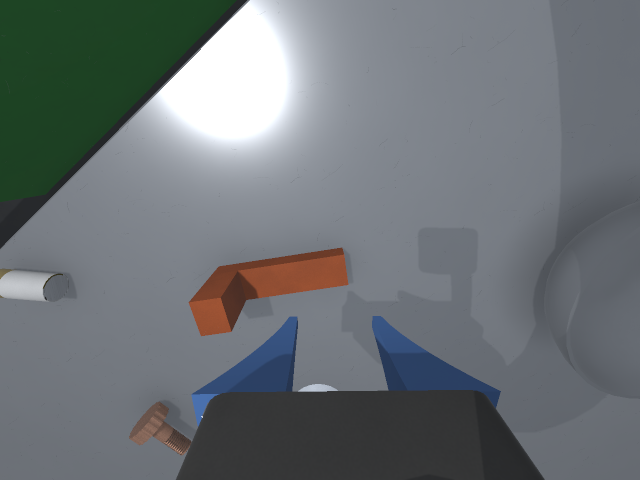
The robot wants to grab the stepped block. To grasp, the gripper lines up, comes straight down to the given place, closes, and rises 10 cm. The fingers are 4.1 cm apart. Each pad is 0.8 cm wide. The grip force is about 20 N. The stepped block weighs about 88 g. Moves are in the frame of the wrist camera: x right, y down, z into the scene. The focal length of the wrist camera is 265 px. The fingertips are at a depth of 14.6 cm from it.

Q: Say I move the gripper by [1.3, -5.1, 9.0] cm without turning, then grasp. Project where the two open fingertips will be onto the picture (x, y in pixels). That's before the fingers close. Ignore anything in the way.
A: [321, 232] and [367, 232]

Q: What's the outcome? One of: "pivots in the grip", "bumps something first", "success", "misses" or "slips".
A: misses
